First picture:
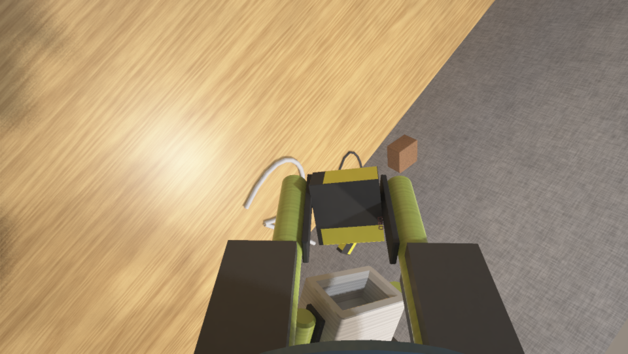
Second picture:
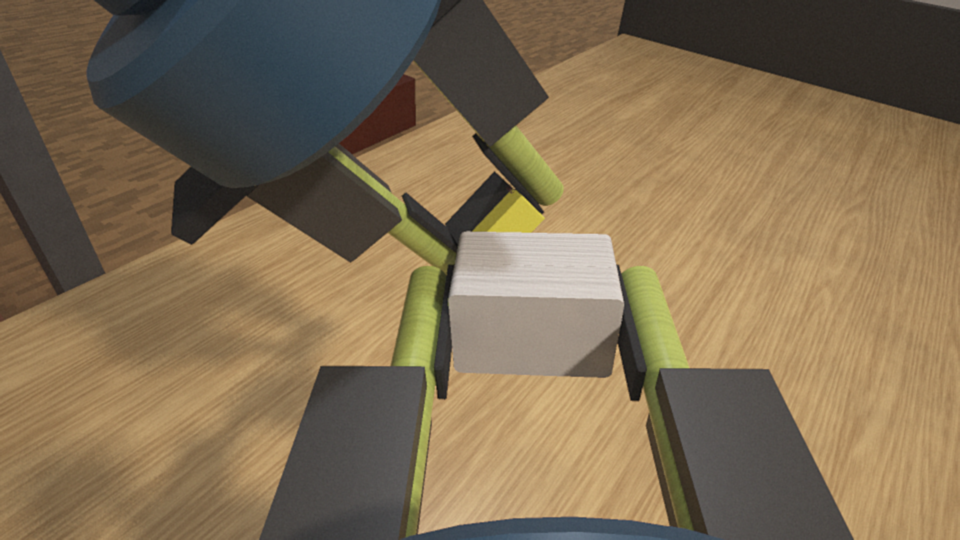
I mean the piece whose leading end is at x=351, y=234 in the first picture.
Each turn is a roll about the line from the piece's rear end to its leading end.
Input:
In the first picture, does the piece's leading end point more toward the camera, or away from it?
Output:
Away
